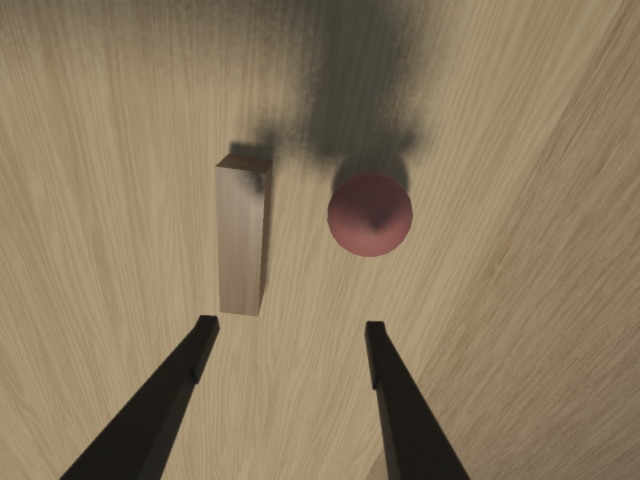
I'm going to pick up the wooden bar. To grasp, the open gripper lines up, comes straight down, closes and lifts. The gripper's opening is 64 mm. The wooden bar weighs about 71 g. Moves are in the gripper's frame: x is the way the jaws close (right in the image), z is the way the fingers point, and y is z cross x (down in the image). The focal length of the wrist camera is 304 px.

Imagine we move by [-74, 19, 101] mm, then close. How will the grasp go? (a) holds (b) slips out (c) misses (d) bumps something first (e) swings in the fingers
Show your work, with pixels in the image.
Open fingertips: [164, 239] and [249, 242]
Their height above the table: 18 mm
Way in: a finger hits the wooden bar at [247, 255].
Answer: d
